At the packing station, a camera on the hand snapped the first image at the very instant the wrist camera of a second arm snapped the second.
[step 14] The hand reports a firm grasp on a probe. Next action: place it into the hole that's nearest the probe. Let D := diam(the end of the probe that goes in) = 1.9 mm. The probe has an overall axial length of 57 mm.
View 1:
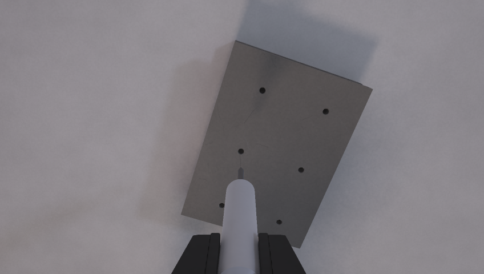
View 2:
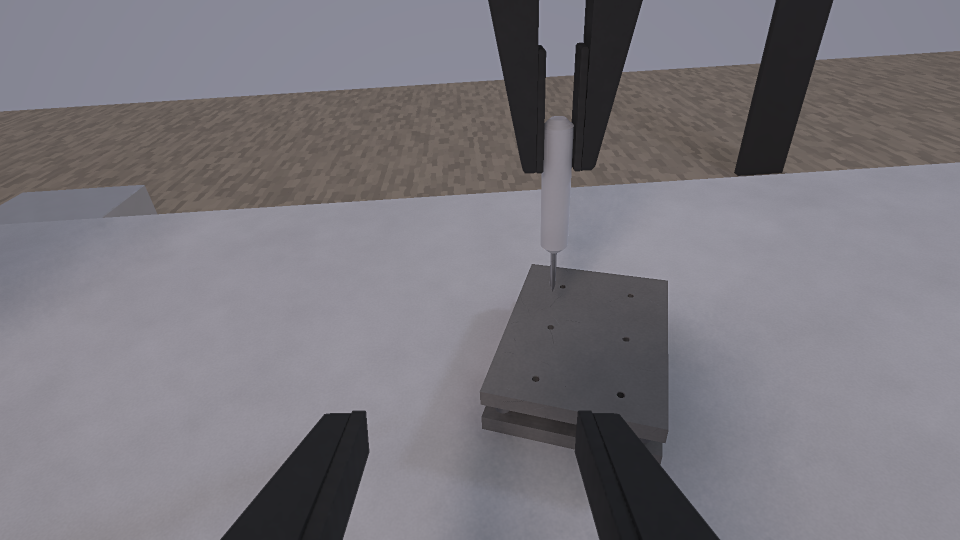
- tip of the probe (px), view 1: (240, 167)
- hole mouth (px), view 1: (240, 151)
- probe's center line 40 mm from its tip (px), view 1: (239, 237)
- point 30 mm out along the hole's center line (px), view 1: (240, 186)
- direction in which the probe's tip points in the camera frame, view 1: [0.00, -0.31, 0.95]
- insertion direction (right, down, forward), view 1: [0.00, -0.31, 0.95]
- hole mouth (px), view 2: (550, 327)
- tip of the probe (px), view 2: (552, 291)
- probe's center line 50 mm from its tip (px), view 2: (557, 142)
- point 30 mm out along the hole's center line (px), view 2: (553, 252)
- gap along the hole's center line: 15.3 mm
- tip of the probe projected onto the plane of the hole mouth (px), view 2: (551, 327)
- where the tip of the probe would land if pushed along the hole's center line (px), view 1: (241, 151)

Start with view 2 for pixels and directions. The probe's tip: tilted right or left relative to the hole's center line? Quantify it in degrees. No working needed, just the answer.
0°

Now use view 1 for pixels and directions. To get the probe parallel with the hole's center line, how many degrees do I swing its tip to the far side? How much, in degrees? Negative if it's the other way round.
0
